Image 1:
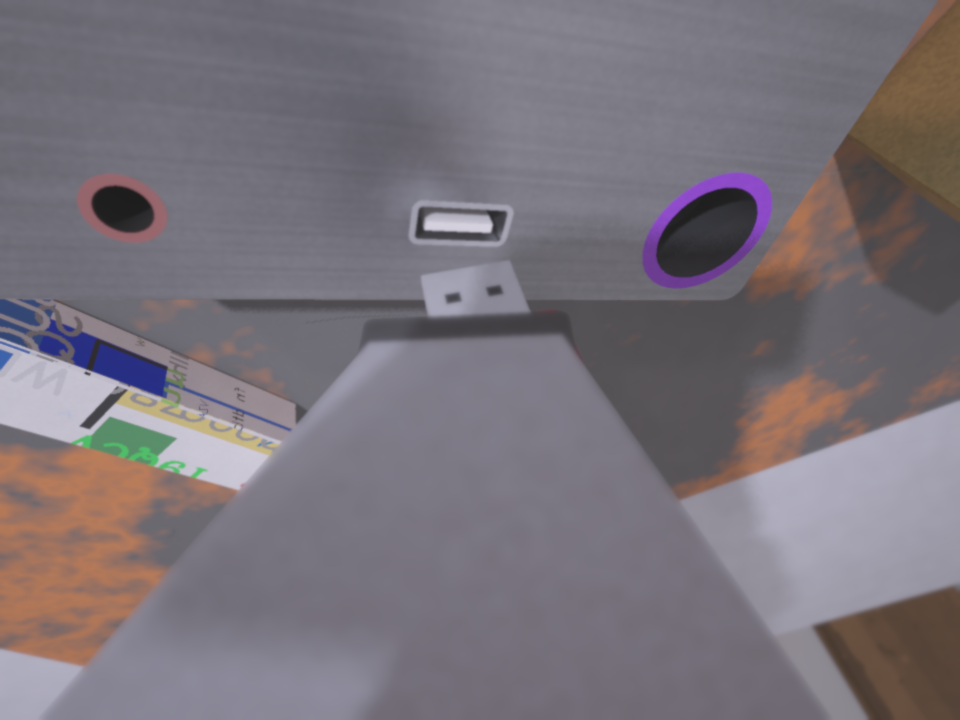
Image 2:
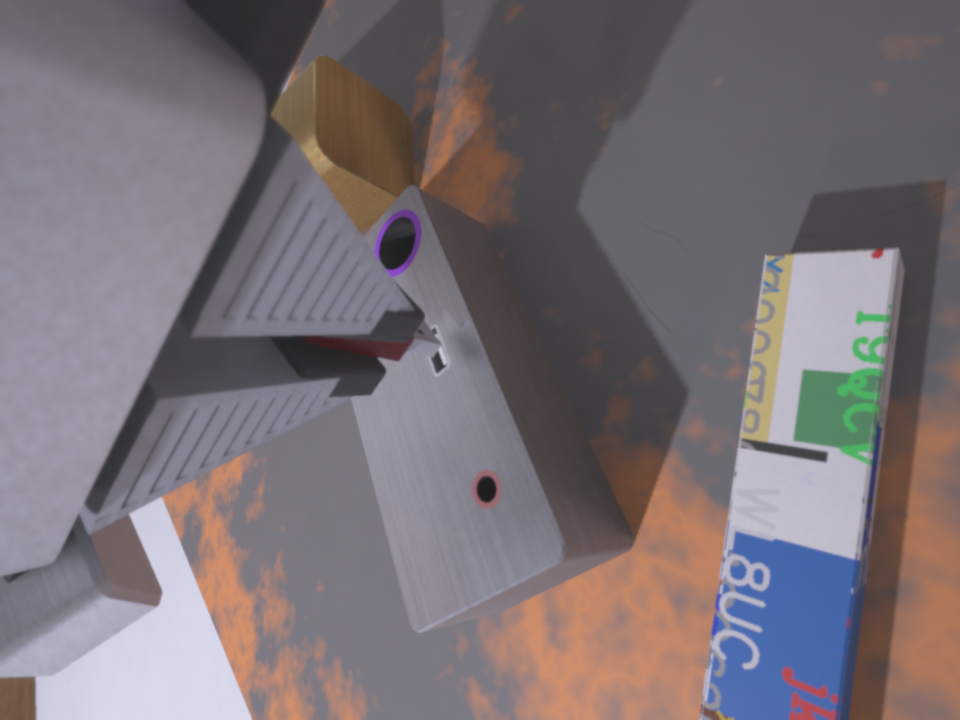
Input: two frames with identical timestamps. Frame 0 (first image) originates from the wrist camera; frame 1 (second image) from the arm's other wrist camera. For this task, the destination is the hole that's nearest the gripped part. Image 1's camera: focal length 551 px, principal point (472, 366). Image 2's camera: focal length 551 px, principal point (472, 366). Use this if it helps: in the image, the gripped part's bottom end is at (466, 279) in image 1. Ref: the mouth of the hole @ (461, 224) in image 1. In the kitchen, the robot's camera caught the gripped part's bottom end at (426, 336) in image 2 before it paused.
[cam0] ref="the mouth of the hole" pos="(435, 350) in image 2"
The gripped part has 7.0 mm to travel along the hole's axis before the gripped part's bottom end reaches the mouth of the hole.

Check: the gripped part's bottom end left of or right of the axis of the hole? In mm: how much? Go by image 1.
1.9 mm left
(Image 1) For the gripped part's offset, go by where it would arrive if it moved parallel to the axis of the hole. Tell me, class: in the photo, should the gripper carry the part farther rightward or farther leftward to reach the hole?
It should carry it farther rightward.
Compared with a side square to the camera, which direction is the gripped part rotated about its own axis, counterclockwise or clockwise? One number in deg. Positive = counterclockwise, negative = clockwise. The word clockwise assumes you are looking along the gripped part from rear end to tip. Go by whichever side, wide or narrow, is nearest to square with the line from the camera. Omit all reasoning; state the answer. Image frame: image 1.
-9.2
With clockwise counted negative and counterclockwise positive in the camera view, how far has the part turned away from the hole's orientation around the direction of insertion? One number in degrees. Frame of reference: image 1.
+14.8°
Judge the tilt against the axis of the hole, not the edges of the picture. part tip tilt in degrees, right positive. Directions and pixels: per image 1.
1.8
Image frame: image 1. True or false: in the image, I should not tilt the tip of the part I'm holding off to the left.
False
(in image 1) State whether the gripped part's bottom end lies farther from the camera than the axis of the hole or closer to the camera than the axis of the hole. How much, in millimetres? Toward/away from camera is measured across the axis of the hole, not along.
3.5 mm farther
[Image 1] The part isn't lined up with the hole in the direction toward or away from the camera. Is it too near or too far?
Too far
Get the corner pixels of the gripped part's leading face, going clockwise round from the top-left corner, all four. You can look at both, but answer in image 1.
(420, 274), (509, 258), (510, 285), (424, 300)
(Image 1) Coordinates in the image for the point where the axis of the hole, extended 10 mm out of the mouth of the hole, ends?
(478, 269)
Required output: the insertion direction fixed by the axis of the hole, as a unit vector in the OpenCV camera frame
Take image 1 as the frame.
[-0.23, -0.73, 0.65]
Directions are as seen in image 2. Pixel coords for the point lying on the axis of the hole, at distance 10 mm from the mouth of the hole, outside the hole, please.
(408, 342)
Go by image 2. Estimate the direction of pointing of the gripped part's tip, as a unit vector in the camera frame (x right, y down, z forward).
[0.64, 0.14, 0.75]
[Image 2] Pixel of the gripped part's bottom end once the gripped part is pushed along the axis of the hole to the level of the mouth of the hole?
(445, 342)
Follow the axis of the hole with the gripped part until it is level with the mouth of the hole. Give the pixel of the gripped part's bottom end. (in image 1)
(455, 249)
